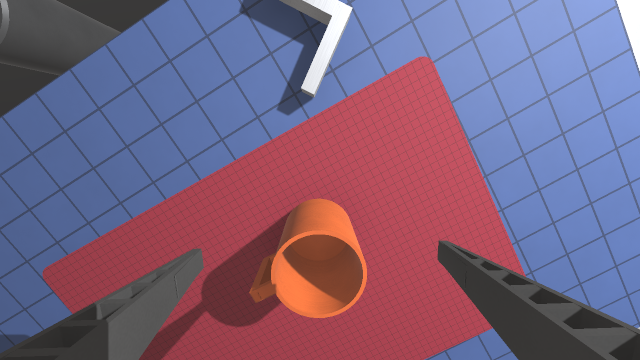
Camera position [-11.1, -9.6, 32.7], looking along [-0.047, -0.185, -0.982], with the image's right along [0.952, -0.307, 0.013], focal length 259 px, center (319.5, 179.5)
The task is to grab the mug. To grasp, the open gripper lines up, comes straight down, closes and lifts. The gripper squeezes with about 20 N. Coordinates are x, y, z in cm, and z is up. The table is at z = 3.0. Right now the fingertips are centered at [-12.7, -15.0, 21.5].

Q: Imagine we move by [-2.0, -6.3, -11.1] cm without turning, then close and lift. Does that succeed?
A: Yes.

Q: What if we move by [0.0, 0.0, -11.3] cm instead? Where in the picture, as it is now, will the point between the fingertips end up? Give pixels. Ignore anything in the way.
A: [318, 194]
